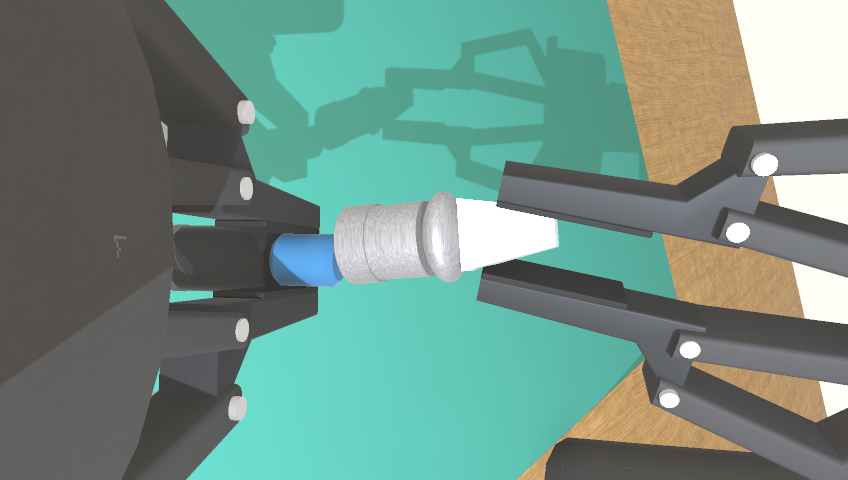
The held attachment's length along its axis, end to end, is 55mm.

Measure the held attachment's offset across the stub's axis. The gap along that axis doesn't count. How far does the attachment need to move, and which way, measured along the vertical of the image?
4 mm toward the bottom
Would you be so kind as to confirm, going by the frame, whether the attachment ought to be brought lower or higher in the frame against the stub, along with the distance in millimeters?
Lower, 4 mm
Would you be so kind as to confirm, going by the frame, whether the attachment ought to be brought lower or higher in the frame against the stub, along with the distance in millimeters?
Lower, 4 mm
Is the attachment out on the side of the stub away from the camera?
No
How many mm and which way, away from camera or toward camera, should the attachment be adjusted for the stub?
2 mm away from the camera.
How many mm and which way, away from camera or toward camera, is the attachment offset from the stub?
2 mm toward the camera.
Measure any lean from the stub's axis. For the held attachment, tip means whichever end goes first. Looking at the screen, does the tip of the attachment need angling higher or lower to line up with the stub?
Higher
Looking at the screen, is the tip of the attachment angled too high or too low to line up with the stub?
Too low
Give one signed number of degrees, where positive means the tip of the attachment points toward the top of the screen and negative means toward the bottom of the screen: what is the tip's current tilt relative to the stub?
-5
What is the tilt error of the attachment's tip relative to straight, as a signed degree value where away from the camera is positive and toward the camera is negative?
+9°
